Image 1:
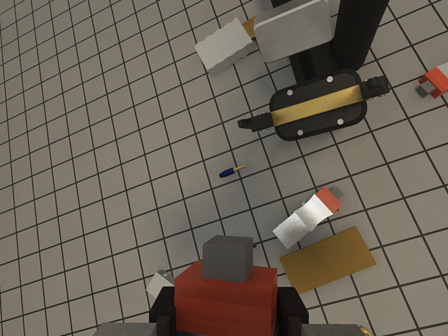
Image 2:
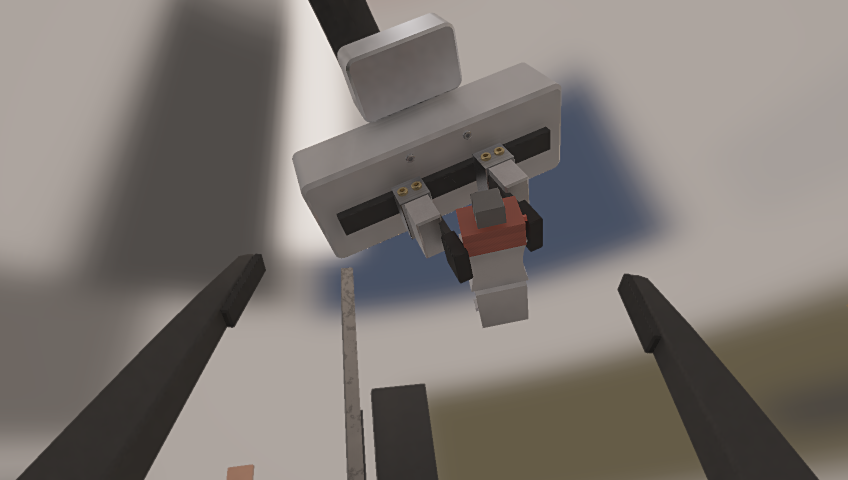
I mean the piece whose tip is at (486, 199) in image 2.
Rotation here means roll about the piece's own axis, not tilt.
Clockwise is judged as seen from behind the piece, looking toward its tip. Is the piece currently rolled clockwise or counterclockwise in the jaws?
counterclockwise

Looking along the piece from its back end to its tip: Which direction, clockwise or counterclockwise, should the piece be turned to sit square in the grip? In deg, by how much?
clockwise, 15°

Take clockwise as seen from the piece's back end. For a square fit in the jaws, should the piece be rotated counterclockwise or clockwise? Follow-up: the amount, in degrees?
clockwise, 15°

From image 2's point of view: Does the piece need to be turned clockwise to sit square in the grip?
no

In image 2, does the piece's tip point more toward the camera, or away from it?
toward
